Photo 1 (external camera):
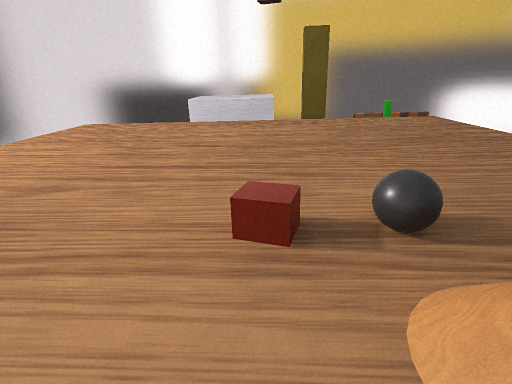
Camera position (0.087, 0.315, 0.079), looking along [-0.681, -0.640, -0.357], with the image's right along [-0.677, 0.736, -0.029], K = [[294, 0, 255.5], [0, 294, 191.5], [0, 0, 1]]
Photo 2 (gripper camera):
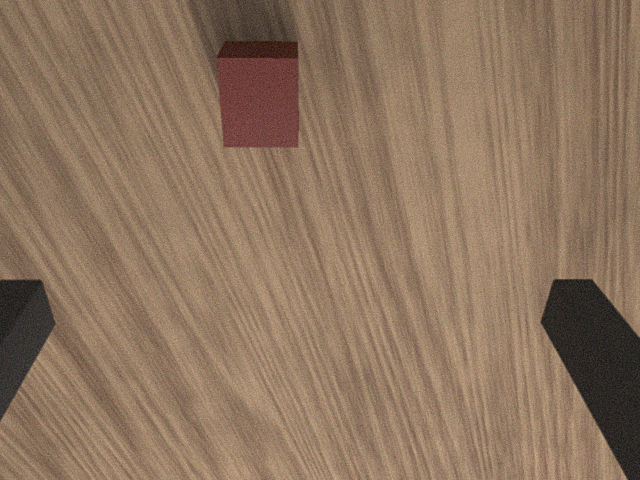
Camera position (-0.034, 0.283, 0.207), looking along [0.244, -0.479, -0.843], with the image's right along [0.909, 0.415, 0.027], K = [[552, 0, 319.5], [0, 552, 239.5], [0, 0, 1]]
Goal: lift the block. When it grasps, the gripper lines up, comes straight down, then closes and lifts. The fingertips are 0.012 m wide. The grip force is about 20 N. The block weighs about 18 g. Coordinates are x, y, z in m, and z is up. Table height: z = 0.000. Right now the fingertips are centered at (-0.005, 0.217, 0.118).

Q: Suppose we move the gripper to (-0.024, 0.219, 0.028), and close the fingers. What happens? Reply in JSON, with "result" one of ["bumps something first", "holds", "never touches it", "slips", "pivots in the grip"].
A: {"result": "never touches it"}

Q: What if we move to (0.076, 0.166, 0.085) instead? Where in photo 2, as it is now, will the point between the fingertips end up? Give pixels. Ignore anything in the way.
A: (462, 424)

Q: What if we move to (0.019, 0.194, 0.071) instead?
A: (343, 284)

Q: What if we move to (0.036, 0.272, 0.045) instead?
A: (508, 49)

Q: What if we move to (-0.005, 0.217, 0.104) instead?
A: (301, 263)

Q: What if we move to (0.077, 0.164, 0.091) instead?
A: (467, 442)

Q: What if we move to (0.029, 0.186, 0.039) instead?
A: (353, 255)

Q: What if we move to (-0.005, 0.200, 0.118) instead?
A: (271, 356)
